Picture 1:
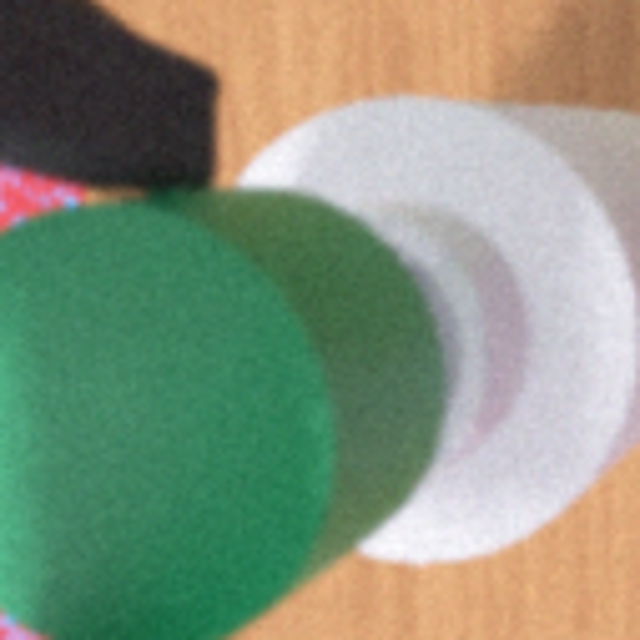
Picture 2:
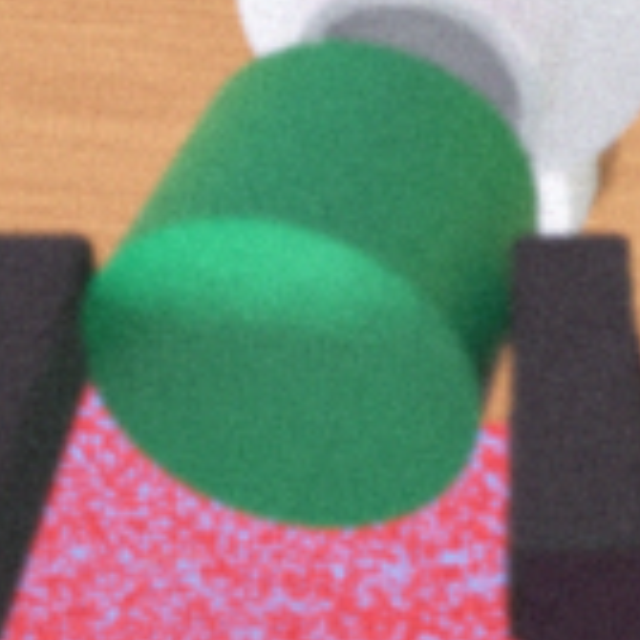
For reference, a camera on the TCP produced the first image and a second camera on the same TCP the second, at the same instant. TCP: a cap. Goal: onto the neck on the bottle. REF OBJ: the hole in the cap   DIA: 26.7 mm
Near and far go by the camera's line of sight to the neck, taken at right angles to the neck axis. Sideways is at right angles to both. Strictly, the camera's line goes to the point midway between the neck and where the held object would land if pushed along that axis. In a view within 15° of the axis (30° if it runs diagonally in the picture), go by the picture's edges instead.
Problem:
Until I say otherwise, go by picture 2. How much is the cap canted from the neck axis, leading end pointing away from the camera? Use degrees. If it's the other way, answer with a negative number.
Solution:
0
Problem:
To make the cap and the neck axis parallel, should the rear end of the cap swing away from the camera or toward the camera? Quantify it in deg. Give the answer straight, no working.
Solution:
0°
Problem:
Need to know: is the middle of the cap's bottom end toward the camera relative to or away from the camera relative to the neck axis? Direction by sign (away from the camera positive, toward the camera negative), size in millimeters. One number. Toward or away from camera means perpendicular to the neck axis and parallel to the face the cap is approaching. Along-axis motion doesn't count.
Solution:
-1
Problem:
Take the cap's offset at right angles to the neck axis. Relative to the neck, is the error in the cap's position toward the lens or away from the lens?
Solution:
Toward the lens
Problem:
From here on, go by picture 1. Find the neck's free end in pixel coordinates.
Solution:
(345, 353)
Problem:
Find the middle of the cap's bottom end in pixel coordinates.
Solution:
(262, 378)
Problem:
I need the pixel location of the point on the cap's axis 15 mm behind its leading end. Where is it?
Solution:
(174, 412)
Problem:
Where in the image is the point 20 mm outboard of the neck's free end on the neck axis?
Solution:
(249, 386)
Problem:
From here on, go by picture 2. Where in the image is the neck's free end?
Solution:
(410, 101)
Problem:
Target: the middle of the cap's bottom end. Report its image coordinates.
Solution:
(367, 189)
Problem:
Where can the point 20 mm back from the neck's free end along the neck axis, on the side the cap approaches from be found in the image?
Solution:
(354, 235)
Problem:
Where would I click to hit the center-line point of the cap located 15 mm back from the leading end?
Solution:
(314, 305)
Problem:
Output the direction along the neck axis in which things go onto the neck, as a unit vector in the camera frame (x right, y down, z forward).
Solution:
[0.17, -0.53, 0.83]
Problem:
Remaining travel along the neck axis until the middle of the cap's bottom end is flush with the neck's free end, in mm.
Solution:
15 mm
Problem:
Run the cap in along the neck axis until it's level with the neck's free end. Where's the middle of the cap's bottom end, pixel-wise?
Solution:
(408, 91)
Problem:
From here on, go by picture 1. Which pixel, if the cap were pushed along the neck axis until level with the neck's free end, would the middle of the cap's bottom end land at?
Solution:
(333, 355)
